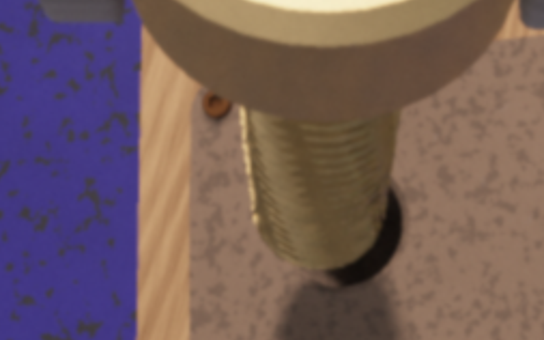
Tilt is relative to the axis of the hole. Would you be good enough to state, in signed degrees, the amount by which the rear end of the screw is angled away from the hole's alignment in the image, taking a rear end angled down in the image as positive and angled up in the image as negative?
-9°
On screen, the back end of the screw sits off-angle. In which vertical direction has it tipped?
Up
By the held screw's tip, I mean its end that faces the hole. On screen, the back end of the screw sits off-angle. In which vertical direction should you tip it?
Down
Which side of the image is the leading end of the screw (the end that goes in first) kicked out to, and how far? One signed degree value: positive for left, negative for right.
17°
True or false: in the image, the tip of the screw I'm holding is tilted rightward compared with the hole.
False
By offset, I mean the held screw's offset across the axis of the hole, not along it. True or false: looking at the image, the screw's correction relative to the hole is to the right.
False
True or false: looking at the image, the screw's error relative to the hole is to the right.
True
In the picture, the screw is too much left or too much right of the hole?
Too much right
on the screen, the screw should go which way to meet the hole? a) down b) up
b
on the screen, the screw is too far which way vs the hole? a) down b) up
a
